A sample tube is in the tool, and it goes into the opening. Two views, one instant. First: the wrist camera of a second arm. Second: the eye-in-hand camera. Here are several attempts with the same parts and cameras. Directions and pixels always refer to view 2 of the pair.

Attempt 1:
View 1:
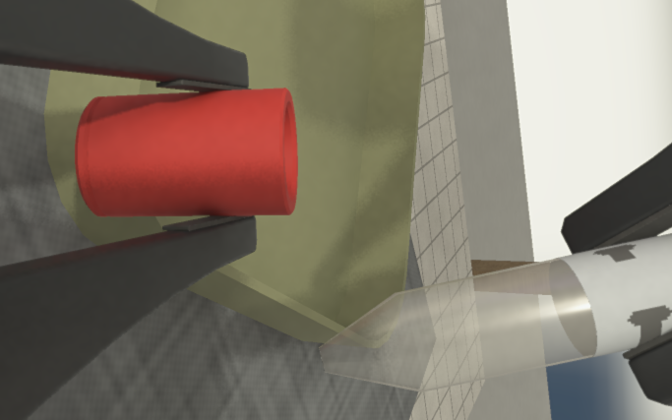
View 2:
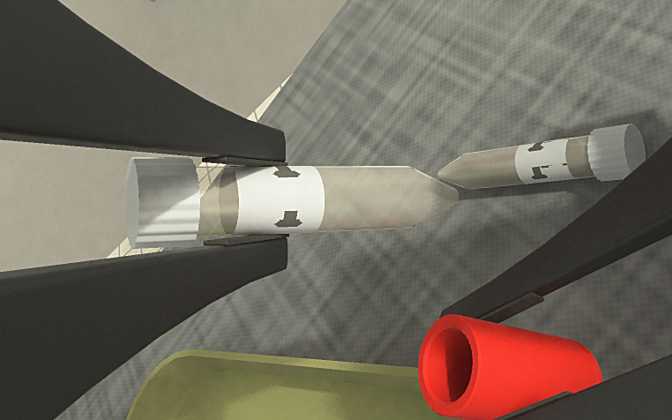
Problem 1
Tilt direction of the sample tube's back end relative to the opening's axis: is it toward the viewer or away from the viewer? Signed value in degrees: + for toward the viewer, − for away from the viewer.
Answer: 0
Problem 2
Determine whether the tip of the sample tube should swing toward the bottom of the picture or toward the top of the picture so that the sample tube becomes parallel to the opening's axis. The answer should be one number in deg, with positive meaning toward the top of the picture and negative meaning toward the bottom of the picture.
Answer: -15
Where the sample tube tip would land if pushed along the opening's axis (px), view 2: (475, 202)
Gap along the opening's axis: 5.3 mm

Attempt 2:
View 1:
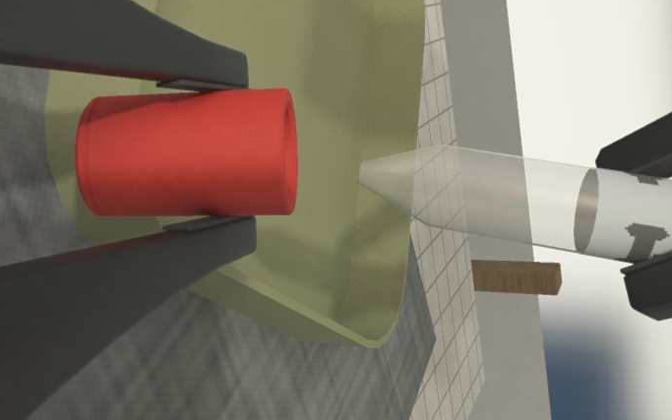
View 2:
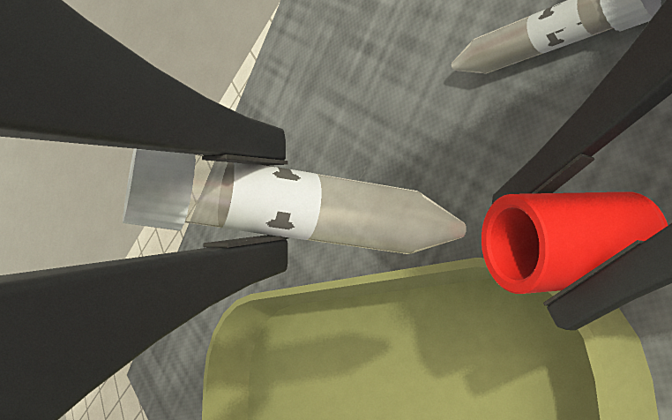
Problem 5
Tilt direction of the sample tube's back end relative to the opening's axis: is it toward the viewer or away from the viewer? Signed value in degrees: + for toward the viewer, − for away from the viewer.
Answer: -5
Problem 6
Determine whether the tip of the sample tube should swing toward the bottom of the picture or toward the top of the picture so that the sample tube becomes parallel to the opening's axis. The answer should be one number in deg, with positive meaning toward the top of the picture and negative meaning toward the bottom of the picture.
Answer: 10
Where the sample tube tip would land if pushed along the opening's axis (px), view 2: (504, 228)
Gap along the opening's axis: 9.9 mm

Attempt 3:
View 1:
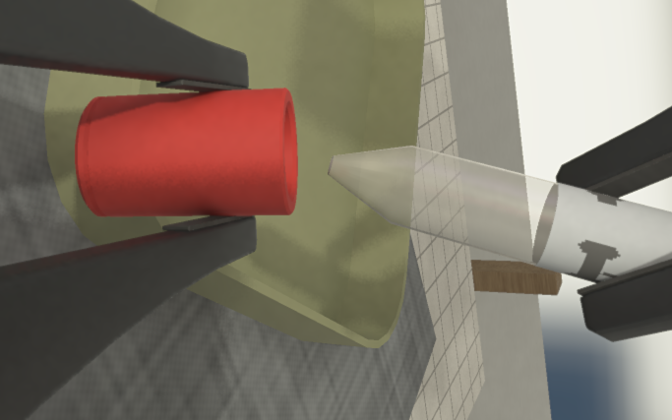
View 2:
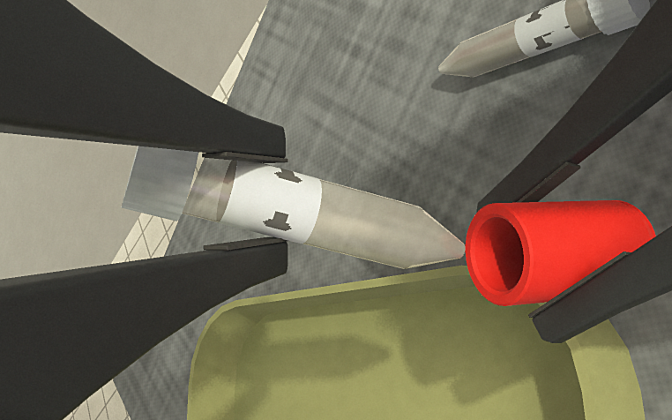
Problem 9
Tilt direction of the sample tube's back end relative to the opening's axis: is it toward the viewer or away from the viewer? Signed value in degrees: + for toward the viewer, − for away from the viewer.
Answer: -5
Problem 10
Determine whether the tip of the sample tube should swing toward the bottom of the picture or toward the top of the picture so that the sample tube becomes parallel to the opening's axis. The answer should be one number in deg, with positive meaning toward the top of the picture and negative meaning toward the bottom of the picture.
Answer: 16
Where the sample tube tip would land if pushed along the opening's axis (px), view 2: (485, 249)
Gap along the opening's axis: 5.7 mm
